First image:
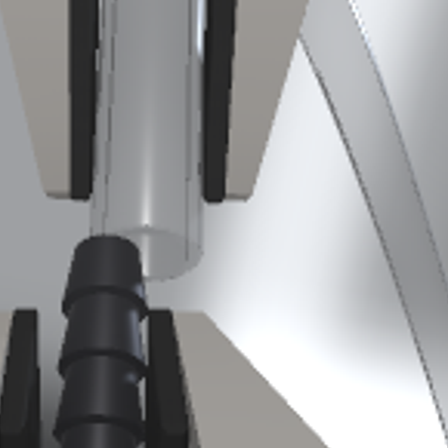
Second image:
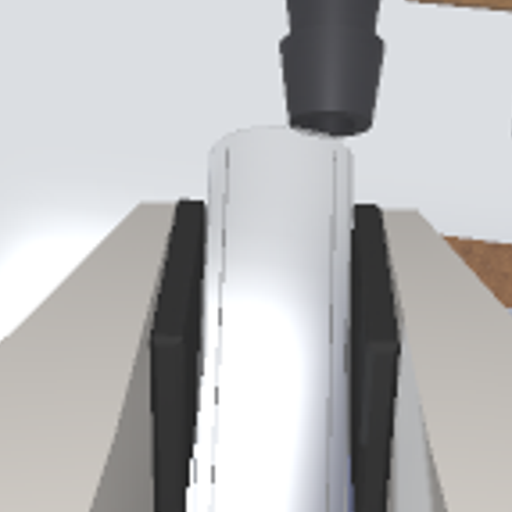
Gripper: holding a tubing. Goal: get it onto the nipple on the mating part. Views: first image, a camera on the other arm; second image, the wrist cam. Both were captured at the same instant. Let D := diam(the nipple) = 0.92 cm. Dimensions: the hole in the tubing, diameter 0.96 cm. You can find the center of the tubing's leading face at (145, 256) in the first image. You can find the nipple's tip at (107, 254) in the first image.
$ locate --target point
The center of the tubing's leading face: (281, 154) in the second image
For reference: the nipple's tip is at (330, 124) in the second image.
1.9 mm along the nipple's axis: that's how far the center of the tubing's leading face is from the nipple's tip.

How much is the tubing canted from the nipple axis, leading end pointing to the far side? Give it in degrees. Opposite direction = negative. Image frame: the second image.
6
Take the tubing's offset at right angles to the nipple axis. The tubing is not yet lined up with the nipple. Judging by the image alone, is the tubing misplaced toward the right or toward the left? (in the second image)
Toward the left
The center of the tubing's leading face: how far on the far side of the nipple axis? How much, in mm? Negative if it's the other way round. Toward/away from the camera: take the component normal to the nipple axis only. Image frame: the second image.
2.9
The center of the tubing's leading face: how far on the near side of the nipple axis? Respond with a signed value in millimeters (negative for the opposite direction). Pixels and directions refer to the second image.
-2.9
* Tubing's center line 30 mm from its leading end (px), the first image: (151, 39)
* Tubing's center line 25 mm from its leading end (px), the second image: (271, 436)
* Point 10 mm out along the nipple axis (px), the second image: (327, 238)
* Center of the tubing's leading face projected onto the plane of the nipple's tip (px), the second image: (281, 134)
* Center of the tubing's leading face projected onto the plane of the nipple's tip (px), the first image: (144, 270)
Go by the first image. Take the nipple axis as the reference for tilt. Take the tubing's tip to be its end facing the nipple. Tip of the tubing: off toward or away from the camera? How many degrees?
Away, 6°
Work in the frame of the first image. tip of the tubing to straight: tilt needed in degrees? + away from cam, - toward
-6°
